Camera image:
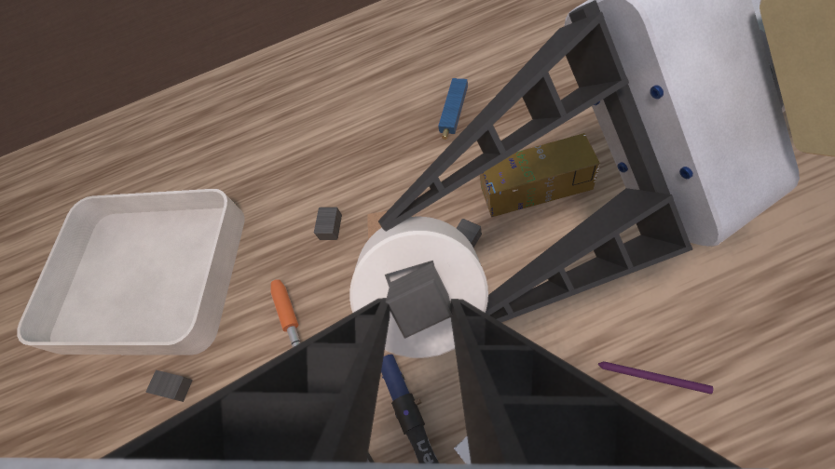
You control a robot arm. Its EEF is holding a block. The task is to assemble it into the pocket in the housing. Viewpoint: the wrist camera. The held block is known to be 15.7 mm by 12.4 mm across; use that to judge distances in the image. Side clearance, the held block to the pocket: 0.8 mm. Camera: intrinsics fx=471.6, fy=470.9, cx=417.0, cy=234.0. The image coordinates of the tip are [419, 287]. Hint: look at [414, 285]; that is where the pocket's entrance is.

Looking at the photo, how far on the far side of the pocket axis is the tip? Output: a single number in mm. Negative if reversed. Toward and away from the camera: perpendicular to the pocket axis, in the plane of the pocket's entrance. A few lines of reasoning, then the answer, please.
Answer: Tip at [419, 287], pocket at [414, 285]
Gap along the axis ≈ 3.1 mm
Pushed straight in, it lands at [419, 284]
Its miss has a component of 1.1 px toward the camera
Scale that way ≈ 2.7 px/mm
Offset = 1.1 / 2.7 = 0.4 mm
Final answer: -0.4
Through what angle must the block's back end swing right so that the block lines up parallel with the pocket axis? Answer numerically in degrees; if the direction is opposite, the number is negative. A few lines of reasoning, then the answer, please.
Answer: Tip at [419, 287]
20 mm back along its center line: [419, 305]
If it were straight, that would be at [421, 314]
The difference has a component of 1.4 px left
At about 3.38 px/mm, that's 1.4 / 3.38 = 0.4 mm
Its back end leans asin(0.4 / 20) = 1° that way, so its tip points right
Final answer: +1
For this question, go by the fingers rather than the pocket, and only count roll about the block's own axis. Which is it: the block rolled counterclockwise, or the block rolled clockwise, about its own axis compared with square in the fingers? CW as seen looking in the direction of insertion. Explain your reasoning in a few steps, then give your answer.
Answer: Across its tip, its midline runs from [400, 296] to [438, 278]
Square in the fingers, that would run from [398, 287] to [440, 288]
So it's rolled about 27° counterclockwise
Final answer: counterclockwise
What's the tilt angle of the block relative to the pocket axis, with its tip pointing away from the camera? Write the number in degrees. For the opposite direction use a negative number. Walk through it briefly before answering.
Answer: Tip at [419, 287]
20 mm back along its center line: [419, 305]
If it were straight, that would be at [421, 314]
The difference has a component of 8.3 px toward the camera
At about 3.09 px/mm, that's 8.3 / 3.09 = 2.7 mm
Its back end leans asin(2.7 / 20) = 8° that way, so its tip points away from the camera
Final answer: +8
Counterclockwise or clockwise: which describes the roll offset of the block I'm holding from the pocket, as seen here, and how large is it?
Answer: Counterclockwise, 9°.
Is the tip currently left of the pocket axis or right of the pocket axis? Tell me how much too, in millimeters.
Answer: right, 1.6 mm
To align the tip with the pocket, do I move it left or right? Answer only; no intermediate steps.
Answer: left
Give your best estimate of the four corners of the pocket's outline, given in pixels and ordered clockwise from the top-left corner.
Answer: [384, 274], [433, 260], [444, 296], [397, 310]
